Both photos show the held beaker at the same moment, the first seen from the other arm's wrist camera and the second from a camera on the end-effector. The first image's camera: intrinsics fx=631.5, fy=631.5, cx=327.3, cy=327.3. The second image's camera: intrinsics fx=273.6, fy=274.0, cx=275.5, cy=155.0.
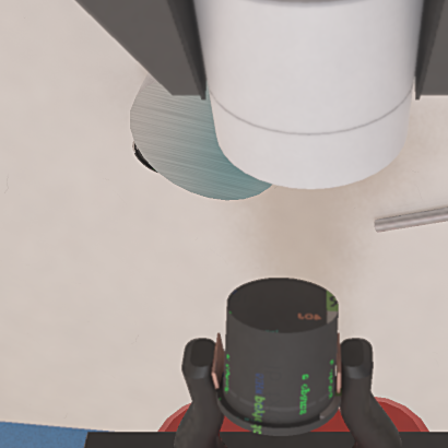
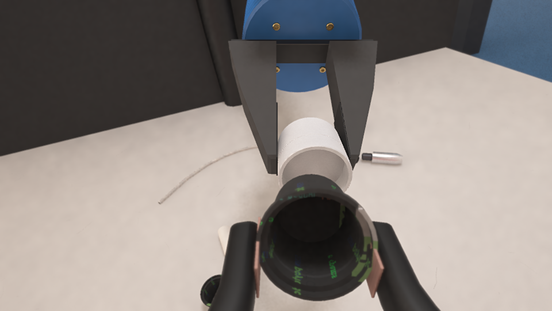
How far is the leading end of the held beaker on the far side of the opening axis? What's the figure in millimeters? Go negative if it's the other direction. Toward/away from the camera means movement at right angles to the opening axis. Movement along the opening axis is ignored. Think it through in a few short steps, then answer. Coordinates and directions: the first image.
The first image: leading end at (283, 303), opening at (312, 126)
The second image: leading end at (310, 209), opening at (315, 178)
Let g be the gap along the axis, d the offset away from the first image's camera, and s the offset to the right in the first image
s ≈ -7.3 mm
In the first image it looks 34.4 mm out along the axis: 0.81 g - 0.58 d - 0.02 s = 34.4
In the second image it looks 9.4 mm out along the axis: 0.6 g + 0.76 d + 0.24 s = 9.4
Solving: g = 33.7 mm, d = -12.0 mm
So: -12.0
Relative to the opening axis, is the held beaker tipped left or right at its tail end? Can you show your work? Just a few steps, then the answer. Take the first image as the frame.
Leading end at (283, 303)
20 mm back along its center line: (279, 381)
If it were straight, that would be at (288, 357)
The difference has a component of 8.7 px left
At about 4.43 px/mm, that's 8.7 / 4.43 = 2.0 mm
Its tail end leans asin(2.0 / 20) = 6° that way, so its leading end points right
So: left
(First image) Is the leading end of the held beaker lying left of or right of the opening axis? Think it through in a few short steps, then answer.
Leading end at (283, 303), opening at (312, 126)
Gap along the axis ≈ 33.6 mm
Pushed straight in, it lands at (271, 173)
Its miss has a component of 43.1 px left
Scale that way ≈ 5.94 px/mm
Offset = 43.1 / 5.94 = 7.3 mm
So: left
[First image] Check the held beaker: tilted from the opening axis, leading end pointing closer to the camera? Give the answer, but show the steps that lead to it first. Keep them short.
Leading end at (283, 303)
20 mm back along its center line: (279, 381)
If it were straight, that would be at (288, 357)
The difference has a component of 26.8 px closer to the camera
At about 3.71 px/mm, that's 26.8 / 3.71 = 7.2 mm
Its tail end leans asin(7.2 / 20) = 21° that way, so its leading end points farther from the camera
So: no
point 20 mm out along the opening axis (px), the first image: (314, 212)
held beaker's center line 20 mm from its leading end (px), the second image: (314, 239)
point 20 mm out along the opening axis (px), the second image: (321, 209)
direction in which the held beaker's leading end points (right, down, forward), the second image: [0.07, -0.17, 0.98]
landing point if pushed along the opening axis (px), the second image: (301, 154)
